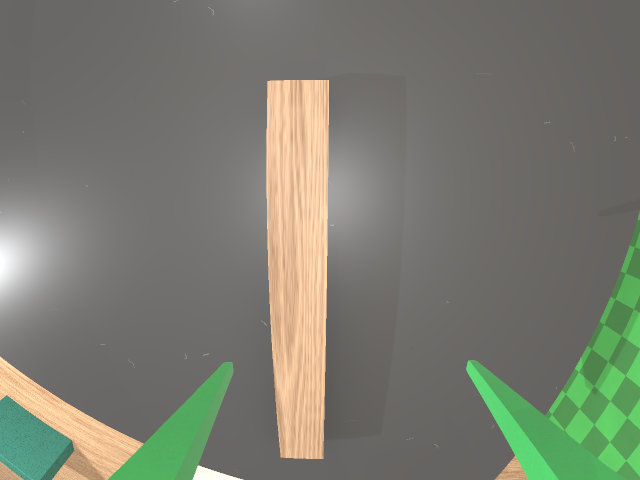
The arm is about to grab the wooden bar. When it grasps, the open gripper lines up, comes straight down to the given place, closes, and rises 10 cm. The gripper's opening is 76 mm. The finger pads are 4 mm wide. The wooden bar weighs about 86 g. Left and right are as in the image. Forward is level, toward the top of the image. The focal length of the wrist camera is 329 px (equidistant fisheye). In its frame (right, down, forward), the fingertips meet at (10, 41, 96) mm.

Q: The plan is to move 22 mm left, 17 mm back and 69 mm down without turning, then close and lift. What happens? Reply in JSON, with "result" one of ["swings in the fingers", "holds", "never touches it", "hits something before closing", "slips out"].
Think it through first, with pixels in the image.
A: Open fingertips: (229, 319) and (372, 322)
Their height above the table: 27 mm
Way in: clear.
Between the pads: nothing. They close 7 mm short of it.
Answer: {"result": "never touches it"}

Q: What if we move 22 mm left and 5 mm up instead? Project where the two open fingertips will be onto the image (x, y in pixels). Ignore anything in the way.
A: (166, 367) and (408, 378)

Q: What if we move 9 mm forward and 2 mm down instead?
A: (231, 340) and (469, 339)
